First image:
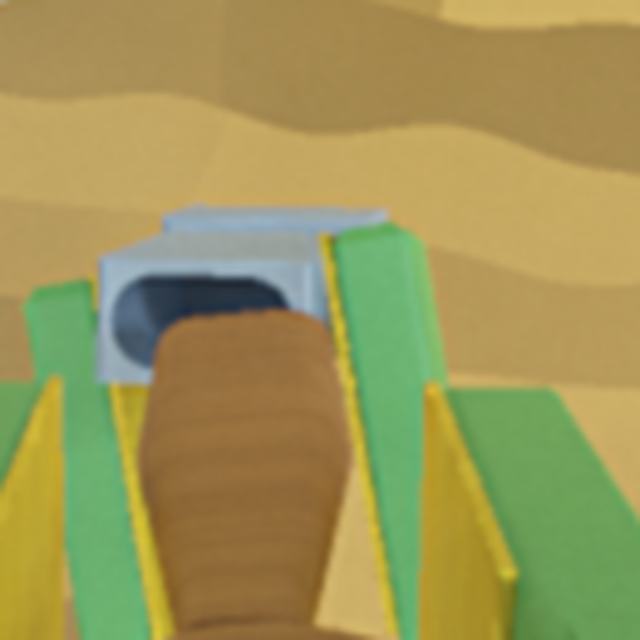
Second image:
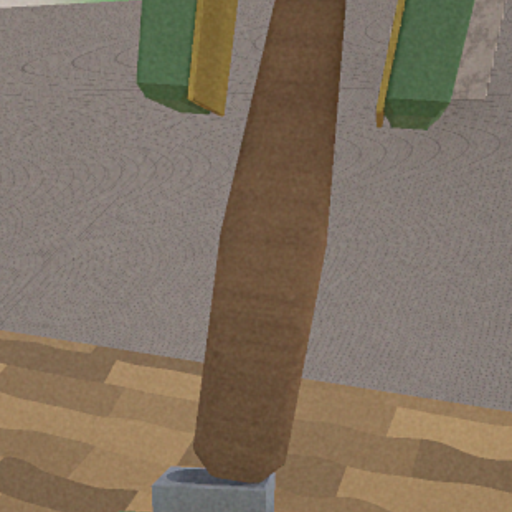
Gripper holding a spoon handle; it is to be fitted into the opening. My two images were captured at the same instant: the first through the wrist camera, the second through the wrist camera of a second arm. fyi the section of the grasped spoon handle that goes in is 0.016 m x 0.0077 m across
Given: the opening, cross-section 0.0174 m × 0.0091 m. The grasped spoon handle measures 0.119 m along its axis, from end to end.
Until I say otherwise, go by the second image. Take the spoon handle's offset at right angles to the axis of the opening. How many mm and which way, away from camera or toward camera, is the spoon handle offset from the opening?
2.7 mm toward the camera.
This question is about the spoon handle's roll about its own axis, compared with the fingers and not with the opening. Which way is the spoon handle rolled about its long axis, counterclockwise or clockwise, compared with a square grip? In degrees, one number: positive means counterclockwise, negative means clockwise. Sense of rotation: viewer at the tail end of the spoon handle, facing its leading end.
+6
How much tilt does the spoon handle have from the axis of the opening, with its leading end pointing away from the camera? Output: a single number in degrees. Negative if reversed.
+6
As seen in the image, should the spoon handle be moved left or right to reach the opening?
Left
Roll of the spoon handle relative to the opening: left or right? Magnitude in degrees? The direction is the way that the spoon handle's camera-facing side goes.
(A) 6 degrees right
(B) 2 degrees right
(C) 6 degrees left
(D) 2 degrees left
A
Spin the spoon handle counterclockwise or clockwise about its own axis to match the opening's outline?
Clockwise
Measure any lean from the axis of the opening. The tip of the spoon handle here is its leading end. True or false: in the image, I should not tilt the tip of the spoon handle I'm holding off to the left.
True
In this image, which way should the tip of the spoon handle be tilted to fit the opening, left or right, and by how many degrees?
Right, 8 degrees
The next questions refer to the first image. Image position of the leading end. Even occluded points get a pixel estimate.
[244, 346]
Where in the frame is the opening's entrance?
[201, 323]
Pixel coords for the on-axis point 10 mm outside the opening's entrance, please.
[180, 336]
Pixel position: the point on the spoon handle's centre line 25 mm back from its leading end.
[244, 411]
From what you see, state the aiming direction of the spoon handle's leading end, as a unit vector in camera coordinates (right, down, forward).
[0.09, -0.21, 0.97]
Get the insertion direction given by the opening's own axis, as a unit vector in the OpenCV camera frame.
[0.26, -0.13, 0.96]
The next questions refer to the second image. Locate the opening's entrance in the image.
[214, 476]
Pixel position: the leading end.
[235, 475]
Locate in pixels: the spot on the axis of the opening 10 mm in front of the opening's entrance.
[213, 421]
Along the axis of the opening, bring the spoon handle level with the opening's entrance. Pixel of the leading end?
[235, 480]
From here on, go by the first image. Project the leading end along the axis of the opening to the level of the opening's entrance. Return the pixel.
[246, 345]
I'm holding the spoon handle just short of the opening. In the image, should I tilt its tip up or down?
Down
